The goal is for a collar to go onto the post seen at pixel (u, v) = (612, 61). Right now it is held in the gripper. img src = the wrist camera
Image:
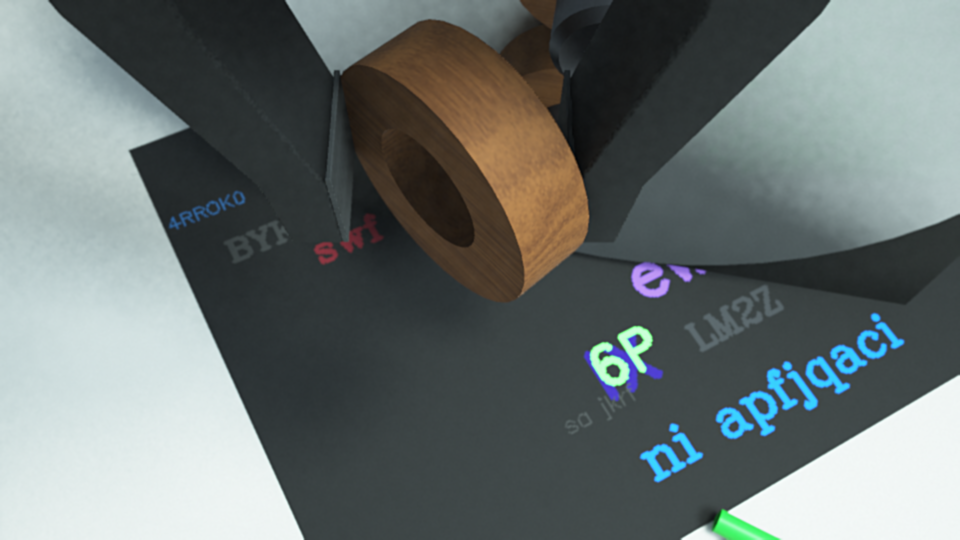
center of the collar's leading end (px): x=490, y=142
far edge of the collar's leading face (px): x=486, y=213
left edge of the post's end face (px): x=559, y=53
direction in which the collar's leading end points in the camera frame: [0.74, -0.59, 0.33]
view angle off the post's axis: 48°
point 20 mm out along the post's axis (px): x=602, y=151
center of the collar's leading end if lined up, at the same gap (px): x=602, y=146
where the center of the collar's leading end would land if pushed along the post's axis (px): x=506, y=59

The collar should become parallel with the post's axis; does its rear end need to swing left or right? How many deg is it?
right, 39°

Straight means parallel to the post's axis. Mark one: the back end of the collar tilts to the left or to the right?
left

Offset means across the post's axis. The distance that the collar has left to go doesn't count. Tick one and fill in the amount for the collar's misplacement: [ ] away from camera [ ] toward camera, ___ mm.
Away from camera, 4 mm
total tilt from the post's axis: 39°
